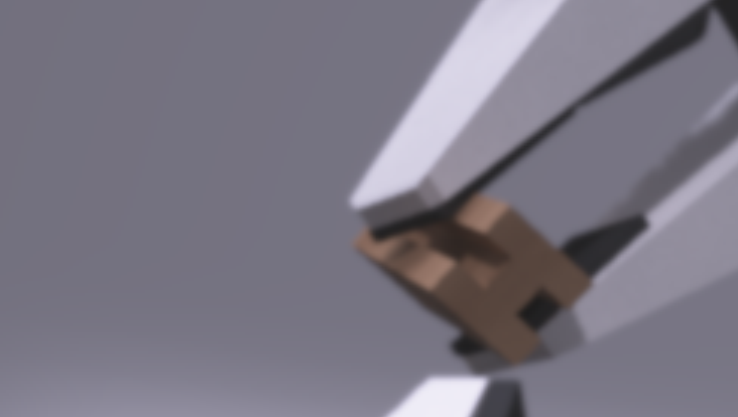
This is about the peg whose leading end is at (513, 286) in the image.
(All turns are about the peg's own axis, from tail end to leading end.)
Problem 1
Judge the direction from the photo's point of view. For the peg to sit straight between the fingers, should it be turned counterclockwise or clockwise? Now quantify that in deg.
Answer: clockwise, 13°
